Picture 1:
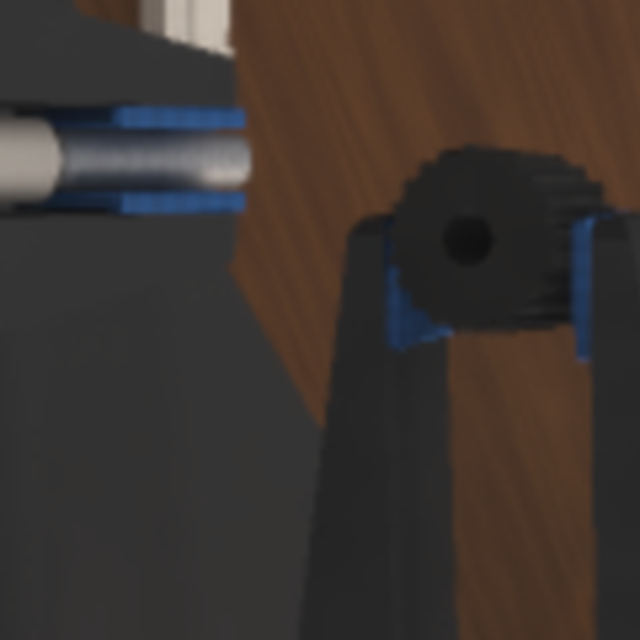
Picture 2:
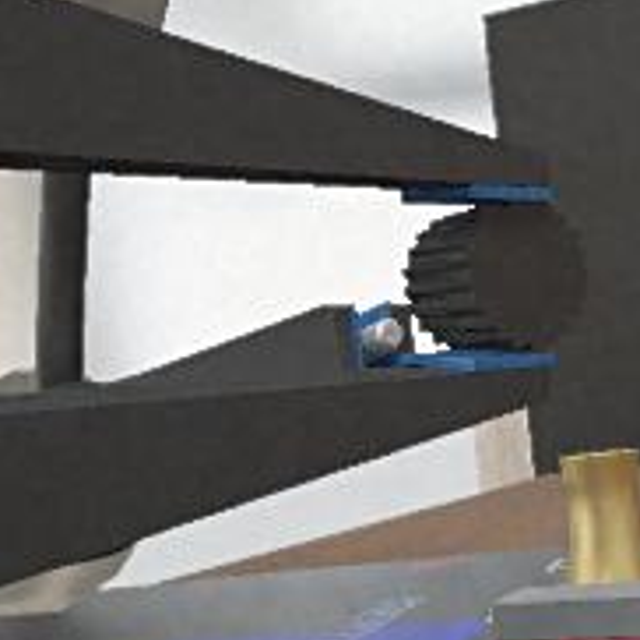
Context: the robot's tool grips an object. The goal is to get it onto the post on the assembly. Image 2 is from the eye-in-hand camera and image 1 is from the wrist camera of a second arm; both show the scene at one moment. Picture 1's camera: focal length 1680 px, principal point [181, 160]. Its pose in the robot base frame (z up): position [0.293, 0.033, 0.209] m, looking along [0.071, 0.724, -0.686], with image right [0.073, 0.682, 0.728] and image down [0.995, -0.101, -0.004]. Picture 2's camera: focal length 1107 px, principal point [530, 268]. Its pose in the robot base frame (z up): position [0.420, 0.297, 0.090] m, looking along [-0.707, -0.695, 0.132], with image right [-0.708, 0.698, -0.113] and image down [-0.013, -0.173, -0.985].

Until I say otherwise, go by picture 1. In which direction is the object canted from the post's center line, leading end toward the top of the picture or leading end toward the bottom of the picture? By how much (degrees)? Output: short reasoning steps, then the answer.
Leading end at [467, 239]
10 mm back along its center line: [512, 240]
If it were straight, that would be at [526, 236]
The difference has a component of 4.3 px toward the bottom of the picture
At about 9.15 px/mm, that's 4.3 / 9.15 = 0.5 mm
Its rear end leans asin(0.5 / 10) = 3° that way, so its leading end points toward the top of the picture
Final answer: up, 3°
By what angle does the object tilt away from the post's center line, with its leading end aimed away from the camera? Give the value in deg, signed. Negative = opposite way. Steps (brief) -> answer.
Leading end at [467, 239]
10 mm back along its center line: [512, 240]
If it were straight, that would be at [526, 236]
The difference has a component of 13.4 px further from the camera
At about 7.39 px/mm, that's 13.4 / 7.39 = 1.8 mm
Its rear end leans asin(1.8 / 10) = 10° that way, so its leading end points nearer to the camera
Final answer: -10
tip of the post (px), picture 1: [236, 159]
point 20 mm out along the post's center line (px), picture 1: [382, 159]
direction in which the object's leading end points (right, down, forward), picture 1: [-0.62, -0.05, -0.78]
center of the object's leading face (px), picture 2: [462, 282]
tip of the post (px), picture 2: [392, 333]
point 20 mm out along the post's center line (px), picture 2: [458, 304]
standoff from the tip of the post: 33.1 mm
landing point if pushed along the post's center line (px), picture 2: [349, 335]
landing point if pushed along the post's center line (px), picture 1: [237, 250]
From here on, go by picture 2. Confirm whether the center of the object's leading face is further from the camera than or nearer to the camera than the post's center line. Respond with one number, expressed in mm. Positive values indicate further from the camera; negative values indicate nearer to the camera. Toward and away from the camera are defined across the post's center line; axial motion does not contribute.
-7.9
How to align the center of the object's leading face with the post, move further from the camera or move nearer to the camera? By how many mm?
further, 7.9 mm
